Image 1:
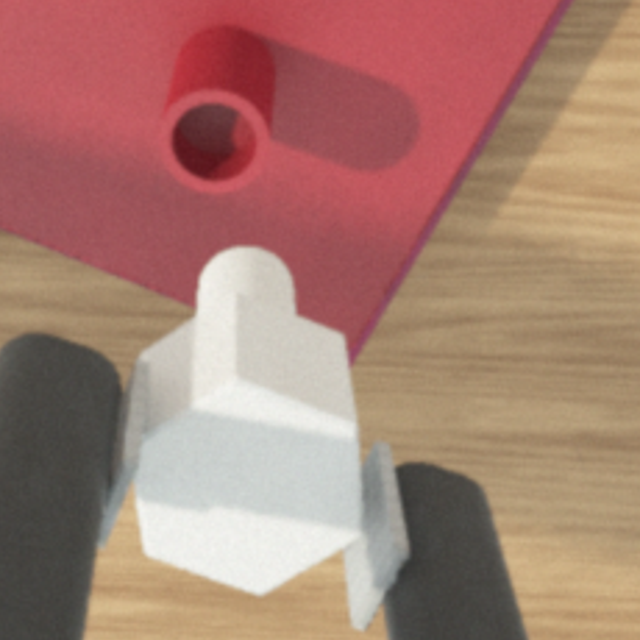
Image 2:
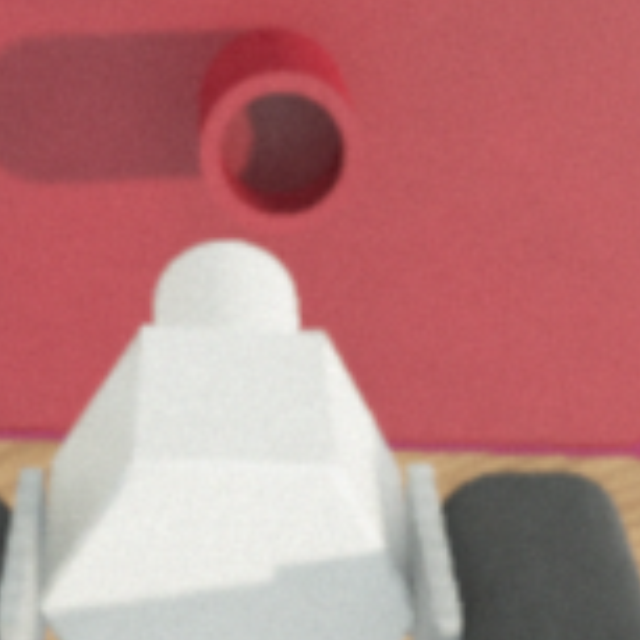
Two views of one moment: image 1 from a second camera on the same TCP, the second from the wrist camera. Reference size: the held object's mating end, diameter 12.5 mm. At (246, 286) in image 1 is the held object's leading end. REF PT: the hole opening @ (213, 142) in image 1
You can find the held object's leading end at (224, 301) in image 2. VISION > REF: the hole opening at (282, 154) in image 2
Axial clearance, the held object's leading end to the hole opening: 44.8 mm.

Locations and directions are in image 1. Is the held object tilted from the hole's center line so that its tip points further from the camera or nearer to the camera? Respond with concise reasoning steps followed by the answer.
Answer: If it were straight, the held object would be seen about 31° from end-on
It's seen about 24° from end-on
Its back end leans 31 - 24 = 7° nearer to the camera, so its tip points further from the camera
Answer: further

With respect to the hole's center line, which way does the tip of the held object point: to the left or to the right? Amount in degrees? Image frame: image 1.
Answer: left, 2 degrees

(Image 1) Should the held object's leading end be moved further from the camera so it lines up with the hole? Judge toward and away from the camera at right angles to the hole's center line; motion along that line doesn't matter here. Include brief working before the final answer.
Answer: Image 1: tip at (246, 286), hole at (213, 142)
Image 2: tip at (224, 301), hole at (282, 154)
Let g be the gap along the axis, d the offset away from image 1's camera, and s the offset to the right in image 1
s ≈ 7.6 mm
In image 1 it looks 17.9 mm out along the axis: 0.43 g + 0.9 d - 0.04 s = 17.9
In image 2 it looks 11.8 mm out along the axis: 0.23 g - 0.97 d + 0.06 s = 11.8
Solving: g = 44.7 mm, d = -1.1 mm
Answer: yes

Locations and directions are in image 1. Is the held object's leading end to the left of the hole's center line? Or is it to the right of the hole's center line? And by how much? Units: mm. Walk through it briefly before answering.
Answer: Tip at (246, 286), hole at (213, 142)
Gap along the axis ≈ 44.8 mm
Pushed straight in, it lands at (261, 142)
Its miss has a component of 47.0 px to the right
Scale that way ≈ 6.21 px/mm
Offset = 47.0 / 6.21 = 7.6 mm
Answer: right, 7.6 mm
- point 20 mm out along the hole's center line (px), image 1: (204, 200)
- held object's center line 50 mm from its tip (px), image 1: (248, 486)
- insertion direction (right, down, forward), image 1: [0.04, -0.59, 0.80]
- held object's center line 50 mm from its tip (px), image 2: (228, 602)
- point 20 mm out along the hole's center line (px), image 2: (290, 199)
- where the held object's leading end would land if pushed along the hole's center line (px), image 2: (218, 182)
